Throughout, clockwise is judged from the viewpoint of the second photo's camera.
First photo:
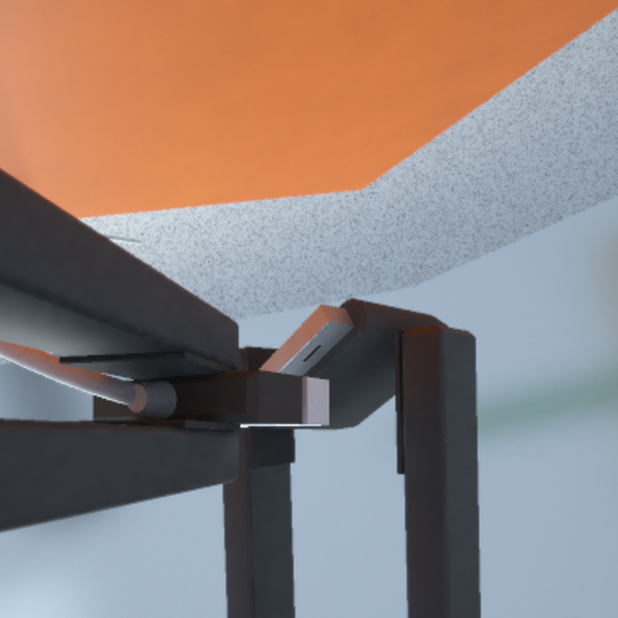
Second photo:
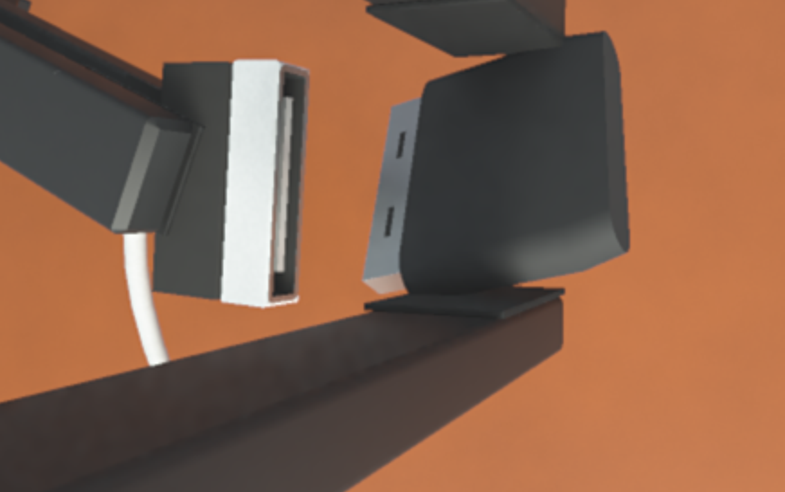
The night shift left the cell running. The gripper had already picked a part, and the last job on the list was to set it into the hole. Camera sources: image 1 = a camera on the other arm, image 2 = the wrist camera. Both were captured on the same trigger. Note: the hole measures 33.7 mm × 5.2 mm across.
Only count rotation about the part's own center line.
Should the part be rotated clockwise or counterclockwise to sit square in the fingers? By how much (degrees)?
Counterclockwise, 31°

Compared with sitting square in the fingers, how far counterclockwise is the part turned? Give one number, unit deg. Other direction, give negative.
-31

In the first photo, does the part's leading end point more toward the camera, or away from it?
Toward

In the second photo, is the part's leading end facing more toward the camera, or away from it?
Away
